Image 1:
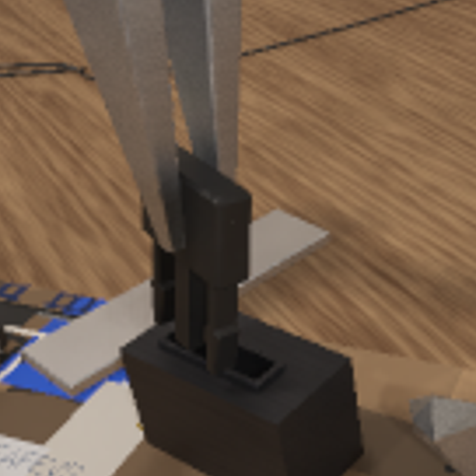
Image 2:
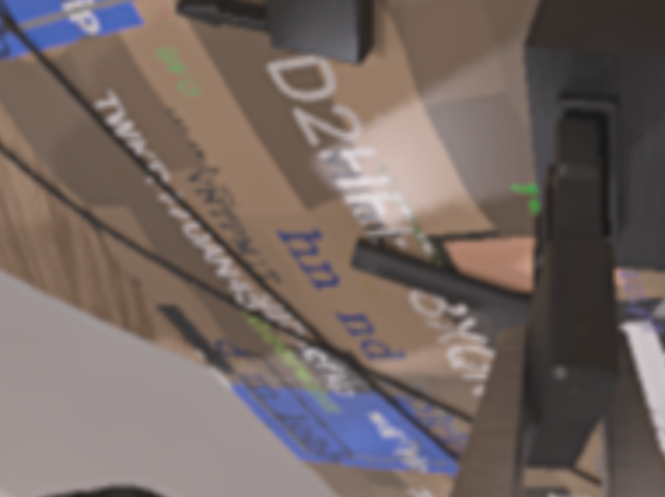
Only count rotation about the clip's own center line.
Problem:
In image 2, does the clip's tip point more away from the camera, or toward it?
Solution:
Away

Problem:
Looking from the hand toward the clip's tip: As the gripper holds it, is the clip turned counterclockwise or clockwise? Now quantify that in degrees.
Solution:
Clockwise, 9°
